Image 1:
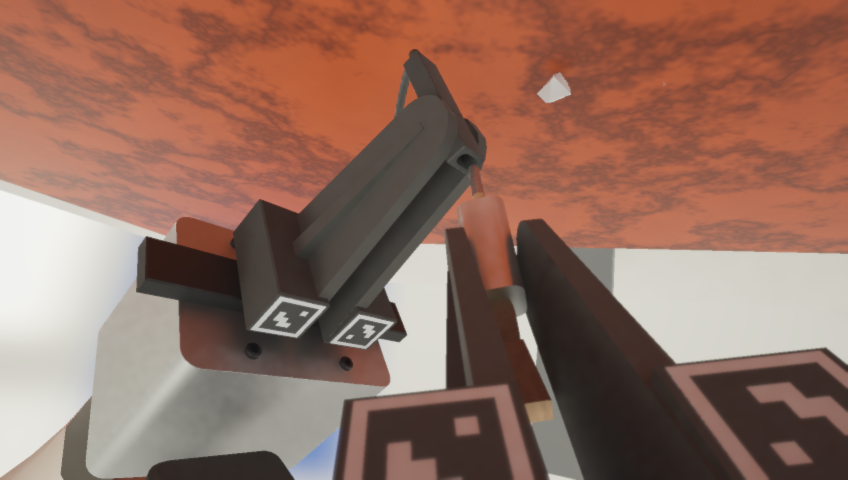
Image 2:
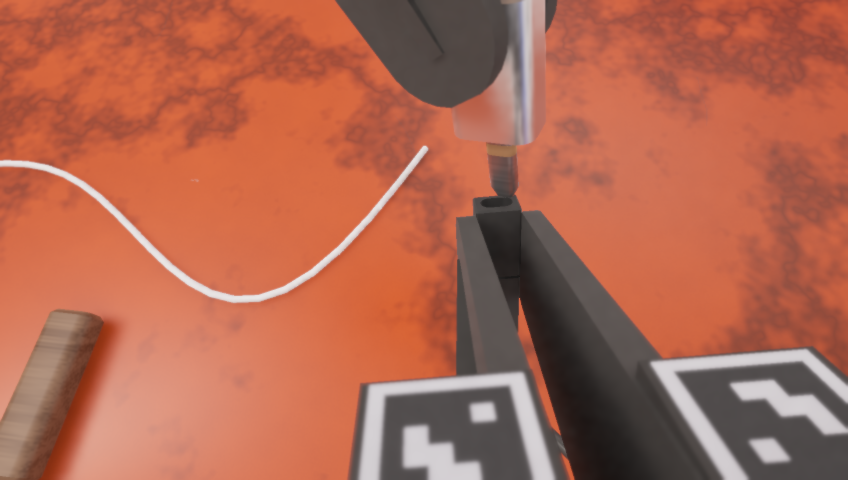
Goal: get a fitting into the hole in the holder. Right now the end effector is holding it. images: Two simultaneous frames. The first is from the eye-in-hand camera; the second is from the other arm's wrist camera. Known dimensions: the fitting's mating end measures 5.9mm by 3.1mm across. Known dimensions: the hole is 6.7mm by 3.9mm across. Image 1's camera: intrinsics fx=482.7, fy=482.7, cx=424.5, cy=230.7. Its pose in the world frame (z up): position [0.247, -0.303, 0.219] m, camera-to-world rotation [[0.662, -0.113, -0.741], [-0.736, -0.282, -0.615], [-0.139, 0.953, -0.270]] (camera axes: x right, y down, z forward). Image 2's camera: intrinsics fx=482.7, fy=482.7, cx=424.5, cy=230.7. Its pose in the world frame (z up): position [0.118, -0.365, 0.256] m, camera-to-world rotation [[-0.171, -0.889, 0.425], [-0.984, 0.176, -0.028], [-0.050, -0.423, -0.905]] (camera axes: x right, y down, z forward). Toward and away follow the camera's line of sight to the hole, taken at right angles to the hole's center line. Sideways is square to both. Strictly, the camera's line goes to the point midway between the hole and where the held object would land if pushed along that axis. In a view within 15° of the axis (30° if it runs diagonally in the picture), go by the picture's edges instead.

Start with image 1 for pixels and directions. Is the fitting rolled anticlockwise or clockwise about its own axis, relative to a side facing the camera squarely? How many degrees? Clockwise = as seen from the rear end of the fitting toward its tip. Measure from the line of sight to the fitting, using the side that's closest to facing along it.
Anticlockwise, 1°

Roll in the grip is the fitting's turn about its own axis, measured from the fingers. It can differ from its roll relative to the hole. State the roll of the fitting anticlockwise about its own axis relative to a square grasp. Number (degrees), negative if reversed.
+10

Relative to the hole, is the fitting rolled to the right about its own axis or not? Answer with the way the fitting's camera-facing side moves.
Yes

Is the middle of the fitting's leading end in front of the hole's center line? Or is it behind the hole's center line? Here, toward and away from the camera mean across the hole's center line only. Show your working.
Image 1: tip at (473, 168), hole at (466, 161)
Image 2: tip at (505, 194), hole at (496, 202)
Let g be the gap along the axis, d the offset away from image 1's camera, and s the offset to the right in image 1
s ≈ 0.7 mm
In image 1 it looks 2.4 mm out along the axis: 0.74 g + 0.67 d = 2.4
In image 2 it looks 1.8 mm across the axis (right is positive): 0.98 d + 0.22 s = 1.8
Solving: g = 1.7 mm, d = 1.7 mm
So: Behind
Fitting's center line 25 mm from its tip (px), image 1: (489, 248)
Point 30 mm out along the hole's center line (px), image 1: (510, 251)
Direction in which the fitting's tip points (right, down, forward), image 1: [-0.09, -0.81, 0.58]
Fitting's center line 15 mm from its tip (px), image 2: (500, 131)
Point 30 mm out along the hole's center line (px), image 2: (496, 52)
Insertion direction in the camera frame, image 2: [0.08, 0.84, 0.53]
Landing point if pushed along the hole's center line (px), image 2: (505, 201)
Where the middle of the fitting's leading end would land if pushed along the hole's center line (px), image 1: (471, 164)

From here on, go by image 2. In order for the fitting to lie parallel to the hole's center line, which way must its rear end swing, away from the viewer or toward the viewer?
Away

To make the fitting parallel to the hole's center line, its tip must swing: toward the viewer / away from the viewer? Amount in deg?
Toward, 11°
